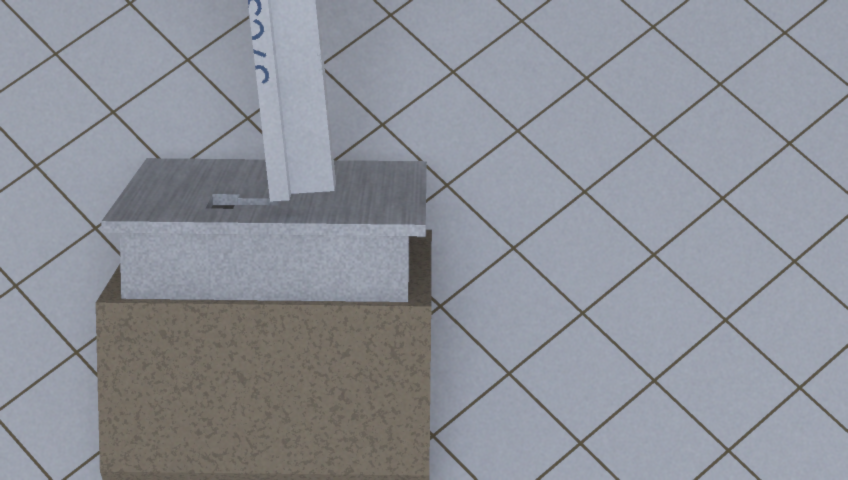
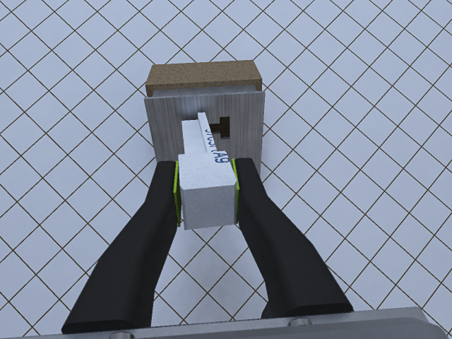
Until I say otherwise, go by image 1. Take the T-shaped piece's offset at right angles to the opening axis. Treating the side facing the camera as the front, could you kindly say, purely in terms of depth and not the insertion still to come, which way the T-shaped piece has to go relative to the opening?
Toward the back
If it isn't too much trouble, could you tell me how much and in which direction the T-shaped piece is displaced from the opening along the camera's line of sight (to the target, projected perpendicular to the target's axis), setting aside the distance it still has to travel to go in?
7 mm toward the camera
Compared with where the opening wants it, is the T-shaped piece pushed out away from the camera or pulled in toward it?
Pulled in
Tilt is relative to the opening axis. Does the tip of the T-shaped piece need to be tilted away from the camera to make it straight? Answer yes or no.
no
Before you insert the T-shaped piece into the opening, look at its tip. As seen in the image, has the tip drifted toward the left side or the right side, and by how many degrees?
The right side, 6 degrees
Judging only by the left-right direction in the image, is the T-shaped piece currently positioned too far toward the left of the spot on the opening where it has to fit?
No
